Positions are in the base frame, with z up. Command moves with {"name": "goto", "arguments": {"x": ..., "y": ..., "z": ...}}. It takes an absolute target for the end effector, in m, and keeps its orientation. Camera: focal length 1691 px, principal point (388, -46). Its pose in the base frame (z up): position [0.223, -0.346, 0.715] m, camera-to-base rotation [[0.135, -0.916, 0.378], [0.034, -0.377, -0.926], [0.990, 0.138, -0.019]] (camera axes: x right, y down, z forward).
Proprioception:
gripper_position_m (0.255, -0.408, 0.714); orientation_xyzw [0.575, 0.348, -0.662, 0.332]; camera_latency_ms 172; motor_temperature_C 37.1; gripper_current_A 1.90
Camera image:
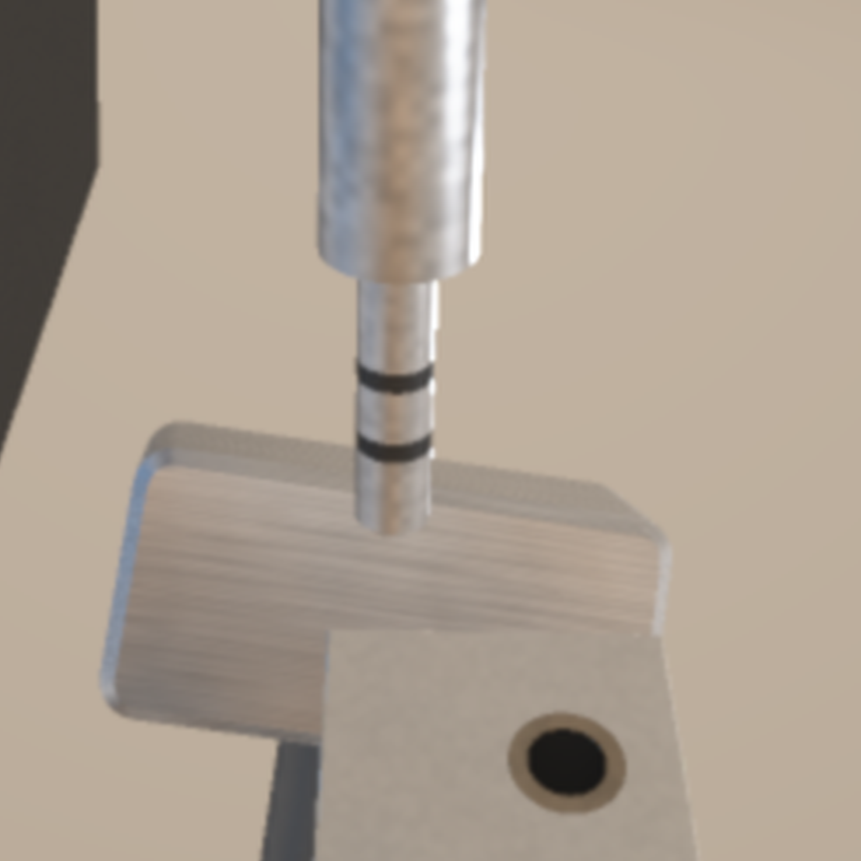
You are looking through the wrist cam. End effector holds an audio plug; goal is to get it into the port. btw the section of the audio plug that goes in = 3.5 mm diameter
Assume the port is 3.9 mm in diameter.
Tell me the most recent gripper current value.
1.90 A
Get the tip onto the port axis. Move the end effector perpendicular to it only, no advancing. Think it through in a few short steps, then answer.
Now at (0.255, -0.408, 0.714)
Move by (-0.001, 0.002, 0.009)
x: 0.255 - 0.001 = 0.254
y: -0.408 + 0.002 = -0.406
z: 0.714 + 0.009 = 0.723
=> {"name": "goto", "arguments": {"x": 0.254, "y": -0.406, "z": 0.723}}
